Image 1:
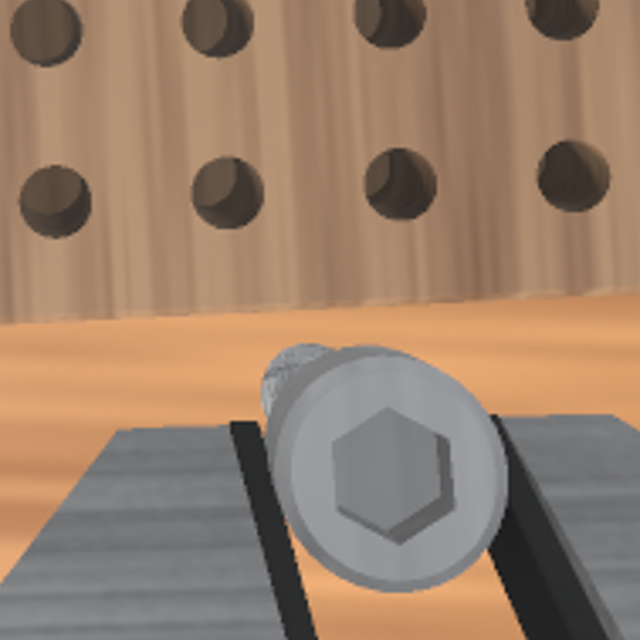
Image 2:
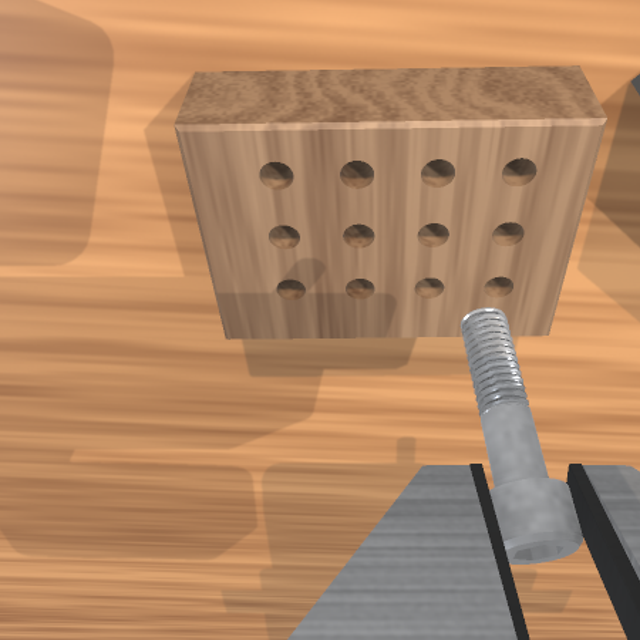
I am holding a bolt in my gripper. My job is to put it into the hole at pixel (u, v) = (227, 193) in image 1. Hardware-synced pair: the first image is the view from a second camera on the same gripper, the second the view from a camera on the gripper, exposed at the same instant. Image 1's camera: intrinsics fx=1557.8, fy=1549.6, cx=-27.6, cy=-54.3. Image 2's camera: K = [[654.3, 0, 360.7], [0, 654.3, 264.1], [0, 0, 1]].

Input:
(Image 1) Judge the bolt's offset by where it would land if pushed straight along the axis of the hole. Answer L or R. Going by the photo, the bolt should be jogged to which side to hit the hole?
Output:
R
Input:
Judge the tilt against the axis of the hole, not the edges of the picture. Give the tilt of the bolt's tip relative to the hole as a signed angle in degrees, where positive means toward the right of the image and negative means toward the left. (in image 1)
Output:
+5°
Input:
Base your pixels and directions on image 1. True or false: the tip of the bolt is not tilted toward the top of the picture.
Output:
True
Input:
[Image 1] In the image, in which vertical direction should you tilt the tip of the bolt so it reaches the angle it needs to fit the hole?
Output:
Up
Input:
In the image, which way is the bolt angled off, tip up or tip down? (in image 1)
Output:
Tip down
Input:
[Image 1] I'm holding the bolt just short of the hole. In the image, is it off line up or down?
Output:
down
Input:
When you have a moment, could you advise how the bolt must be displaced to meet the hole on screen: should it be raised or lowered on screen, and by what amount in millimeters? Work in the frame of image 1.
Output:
Raised, 6.6 mm
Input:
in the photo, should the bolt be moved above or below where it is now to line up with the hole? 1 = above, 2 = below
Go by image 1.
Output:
1
